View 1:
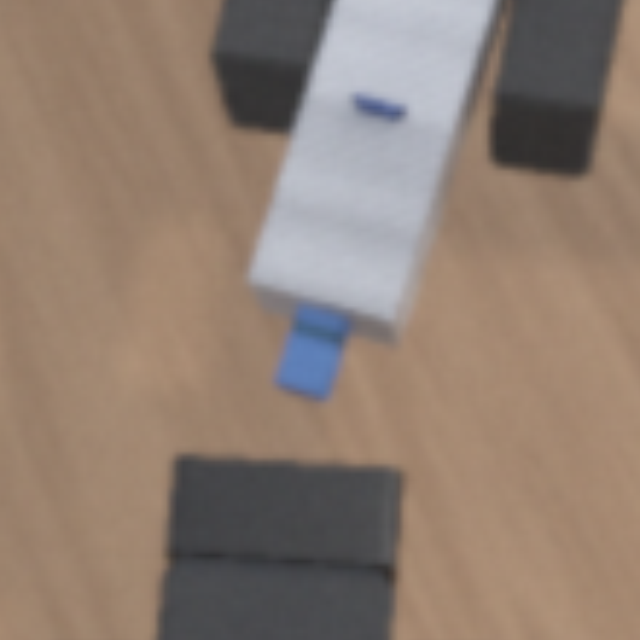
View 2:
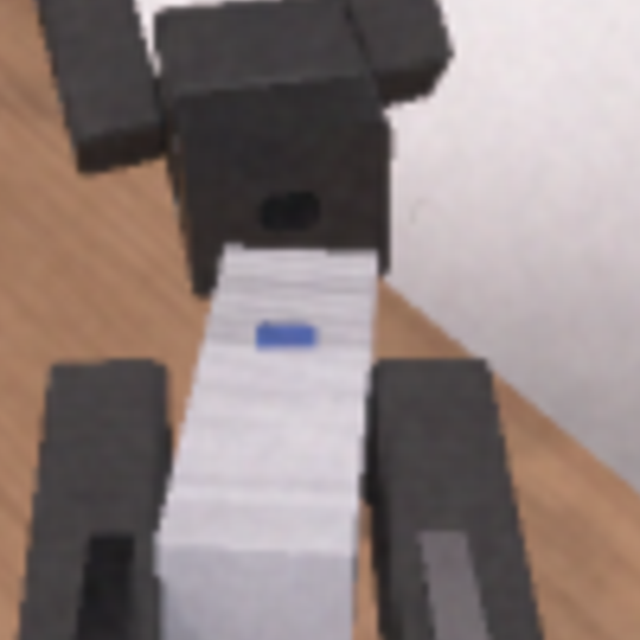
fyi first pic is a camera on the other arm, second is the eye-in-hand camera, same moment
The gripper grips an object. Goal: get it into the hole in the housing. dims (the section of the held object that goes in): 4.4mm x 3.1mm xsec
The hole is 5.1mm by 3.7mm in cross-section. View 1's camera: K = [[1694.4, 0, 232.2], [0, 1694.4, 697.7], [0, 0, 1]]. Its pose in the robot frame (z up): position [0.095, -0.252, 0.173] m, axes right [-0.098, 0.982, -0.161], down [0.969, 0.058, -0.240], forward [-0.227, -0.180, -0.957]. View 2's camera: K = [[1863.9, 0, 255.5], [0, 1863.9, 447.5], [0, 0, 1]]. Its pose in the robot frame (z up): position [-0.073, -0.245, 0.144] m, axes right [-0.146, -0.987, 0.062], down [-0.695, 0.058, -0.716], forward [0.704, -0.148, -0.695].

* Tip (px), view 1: (300, 392)
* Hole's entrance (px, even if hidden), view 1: (292, 492)
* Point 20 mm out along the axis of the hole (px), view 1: (312, 250)
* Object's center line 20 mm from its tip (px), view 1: (378, 148)
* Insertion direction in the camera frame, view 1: [-0.09, 0.98, -0.16]
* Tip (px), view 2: (306, 266)
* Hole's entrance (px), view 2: (290, 212)
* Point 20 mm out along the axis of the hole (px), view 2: (333, 360)
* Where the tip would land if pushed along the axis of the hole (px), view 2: (289, 210)
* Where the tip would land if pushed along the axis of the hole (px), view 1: (292, 491)
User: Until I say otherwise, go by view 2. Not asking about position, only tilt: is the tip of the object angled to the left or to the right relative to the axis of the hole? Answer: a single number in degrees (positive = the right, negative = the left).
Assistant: +11
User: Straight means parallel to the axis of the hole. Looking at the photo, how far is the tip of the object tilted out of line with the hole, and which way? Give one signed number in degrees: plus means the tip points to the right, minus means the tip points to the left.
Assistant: 11°
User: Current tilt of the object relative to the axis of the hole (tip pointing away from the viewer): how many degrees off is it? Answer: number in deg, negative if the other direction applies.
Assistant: +12
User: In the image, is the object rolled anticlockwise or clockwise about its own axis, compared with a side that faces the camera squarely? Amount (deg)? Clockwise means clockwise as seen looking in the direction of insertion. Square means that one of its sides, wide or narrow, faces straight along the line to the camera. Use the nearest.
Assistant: Unclear from this view: somewhere between 14 deg clockwise and 20 deg anticlockwise. A closer look or another angle would help.
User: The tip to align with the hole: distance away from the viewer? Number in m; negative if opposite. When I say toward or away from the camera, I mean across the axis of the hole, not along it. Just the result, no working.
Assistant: 0.000
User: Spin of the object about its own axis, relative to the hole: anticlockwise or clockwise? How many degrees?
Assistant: Can't tell exactly from this view: somewhere between 8 deg clockwise and 26 deg anticlockwise. A closer look or another angle would help.
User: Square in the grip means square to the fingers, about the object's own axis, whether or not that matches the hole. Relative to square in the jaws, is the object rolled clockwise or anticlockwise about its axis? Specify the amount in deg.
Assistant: Can't tell exactly from this view: somewhere between 29 deg clockwise and 6 deg anticlockwise. I'd look again from closer, or from another side.
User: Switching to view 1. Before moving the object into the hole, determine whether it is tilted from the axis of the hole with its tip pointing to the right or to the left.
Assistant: Left
